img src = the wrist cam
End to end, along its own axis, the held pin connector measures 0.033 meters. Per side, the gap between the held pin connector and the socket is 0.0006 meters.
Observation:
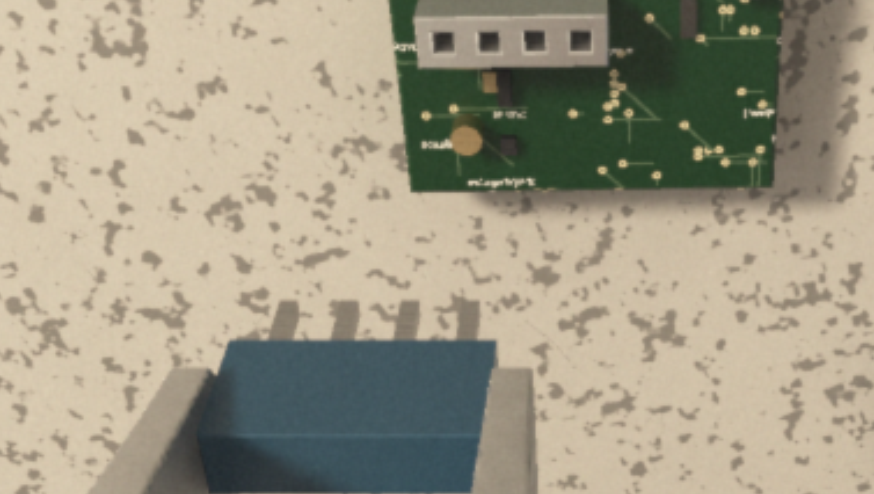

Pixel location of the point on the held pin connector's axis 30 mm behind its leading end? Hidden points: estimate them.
(348,448)
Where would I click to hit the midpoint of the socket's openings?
(511,43)
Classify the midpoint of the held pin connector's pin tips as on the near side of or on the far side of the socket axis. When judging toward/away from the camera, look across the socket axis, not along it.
far side
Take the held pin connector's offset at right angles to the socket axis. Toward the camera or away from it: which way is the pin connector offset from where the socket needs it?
Away
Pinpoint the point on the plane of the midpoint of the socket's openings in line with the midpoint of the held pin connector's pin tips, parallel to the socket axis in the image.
(439,49)
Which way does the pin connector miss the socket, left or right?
left
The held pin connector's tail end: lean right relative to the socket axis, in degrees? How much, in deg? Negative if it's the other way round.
0
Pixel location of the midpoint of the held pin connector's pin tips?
(380,308)
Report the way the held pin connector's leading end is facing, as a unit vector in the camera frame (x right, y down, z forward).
[0.00, -0.63, 0.78]
